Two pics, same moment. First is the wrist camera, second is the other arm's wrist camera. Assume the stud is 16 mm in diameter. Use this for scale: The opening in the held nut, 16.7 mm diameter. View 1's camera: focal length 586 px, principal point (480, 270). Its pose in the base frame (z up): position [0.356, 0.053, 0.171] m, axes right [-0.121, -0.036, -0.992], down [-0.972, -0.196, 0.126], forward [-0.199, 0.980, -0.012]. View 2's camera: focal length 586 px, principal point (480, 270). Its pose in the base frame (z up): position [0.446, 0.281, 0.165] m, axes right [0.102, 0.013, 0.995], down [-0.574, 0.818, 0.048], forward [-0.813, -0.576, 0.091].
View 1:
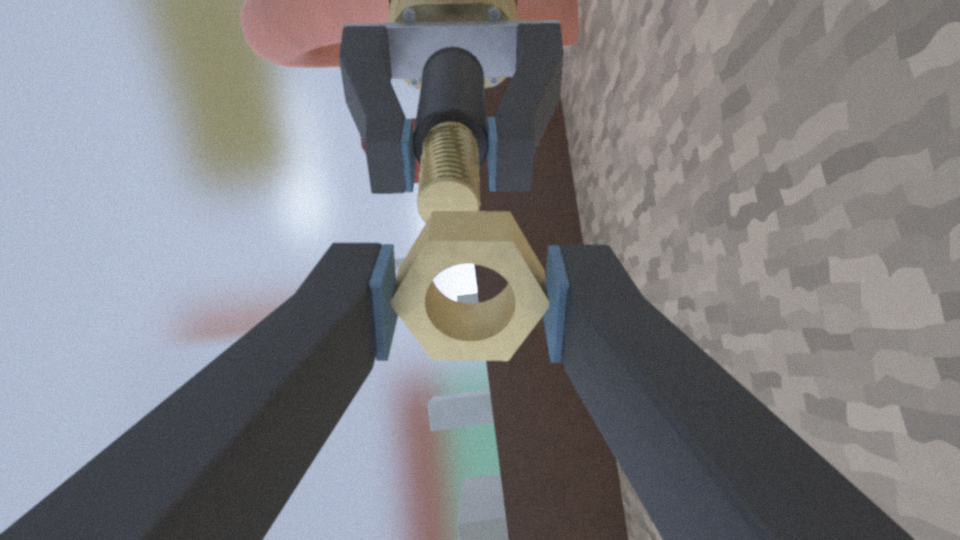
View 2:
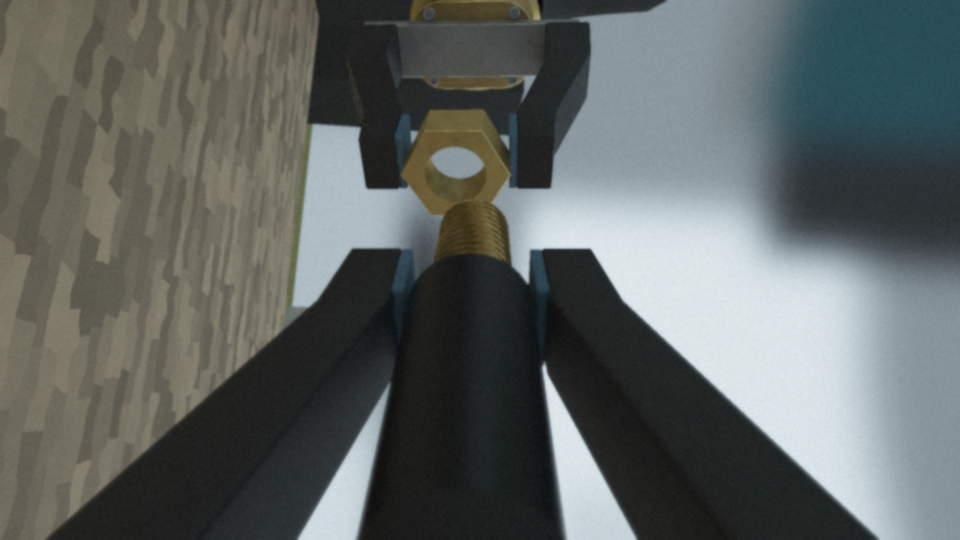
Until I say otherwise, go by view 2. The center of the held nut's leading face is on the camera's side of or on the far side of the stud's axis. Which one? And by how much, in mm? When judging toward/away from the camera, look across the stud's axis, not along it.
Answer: 2.5 mm to the camera's side
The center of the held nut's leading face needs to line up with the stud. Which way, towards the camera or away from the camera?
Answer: Away
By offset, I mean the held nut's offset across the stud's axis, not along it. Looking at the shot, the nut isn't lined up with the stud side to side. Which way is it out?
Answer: Left
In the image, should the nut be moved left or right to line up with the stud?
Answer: Right
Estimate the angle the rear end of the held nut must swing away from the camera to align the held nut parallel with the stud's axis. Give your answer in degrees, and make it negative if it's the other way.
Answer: +10
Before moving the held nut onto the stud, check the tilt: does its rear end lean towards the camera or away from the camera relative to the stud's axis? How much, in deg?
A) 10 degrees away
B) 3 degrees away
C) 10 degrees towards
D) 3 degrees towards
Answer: C
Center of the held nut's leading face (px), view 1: (471, 268)
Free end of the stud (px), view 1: (448, 207)
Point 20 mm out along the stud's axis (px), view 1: (446, 256)
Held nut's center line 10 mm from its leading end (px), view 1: (470, 294)
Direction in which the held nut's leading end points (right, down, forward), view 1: [0.00, -0.48, 0.88]
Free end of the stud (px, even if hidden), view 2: (474, 229)
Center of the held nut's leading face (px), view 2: (455, 175)
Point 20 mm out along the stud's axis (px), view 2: (475, 197)
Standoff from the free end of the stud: 28.6 mm
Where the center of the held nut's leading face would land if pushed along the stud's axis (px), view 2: (450, 217)
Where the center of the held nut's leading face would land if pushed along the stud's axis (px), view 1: (470, 196)
